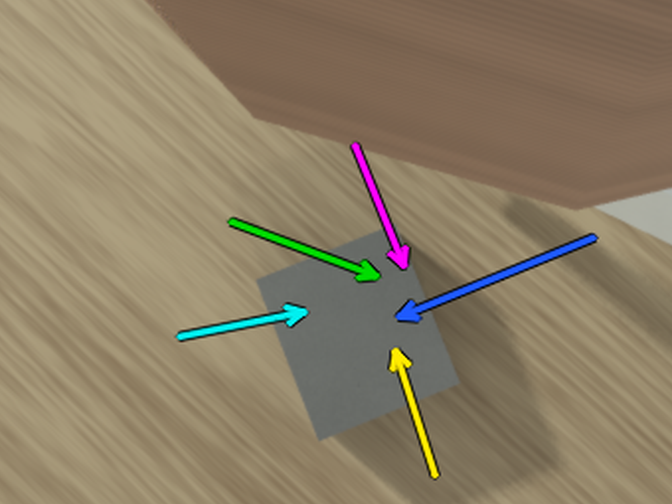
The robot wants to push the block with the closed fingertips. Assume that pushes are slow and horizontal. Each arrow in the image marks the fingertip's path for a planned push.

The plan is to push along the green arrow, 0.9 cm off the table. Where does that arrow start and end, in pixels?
From (231, 221) to (376, 276)

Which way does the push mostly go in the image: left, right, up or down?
right

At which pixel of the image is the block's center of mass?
(359, 330)

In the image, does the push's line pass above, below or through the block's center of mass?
Above it

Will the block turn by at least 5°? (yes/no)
yes
